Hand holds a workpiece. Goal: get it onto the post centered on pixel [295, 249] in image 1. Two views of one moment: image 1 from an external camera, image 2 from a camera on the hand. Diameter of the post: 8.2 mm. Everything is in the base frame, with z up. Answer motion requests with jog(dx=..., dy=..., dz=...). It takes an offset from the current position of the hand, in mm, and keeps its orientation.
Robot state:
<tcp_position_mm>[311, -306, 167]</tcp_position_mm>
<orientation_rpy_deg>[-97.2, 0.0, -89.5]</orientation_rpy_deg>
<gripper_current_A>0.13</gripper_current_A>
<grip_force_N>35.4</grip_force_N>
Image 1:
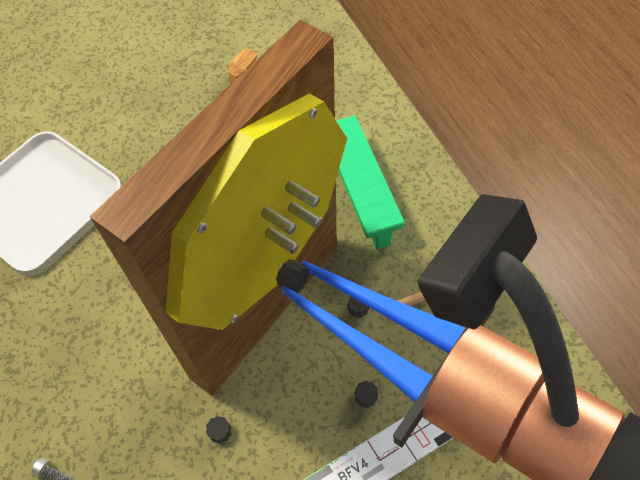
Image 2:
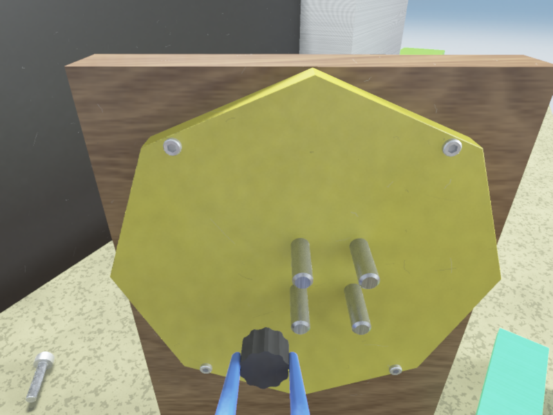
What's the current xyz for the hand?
[311, -306, 167]
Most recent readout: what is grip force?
35.4 N
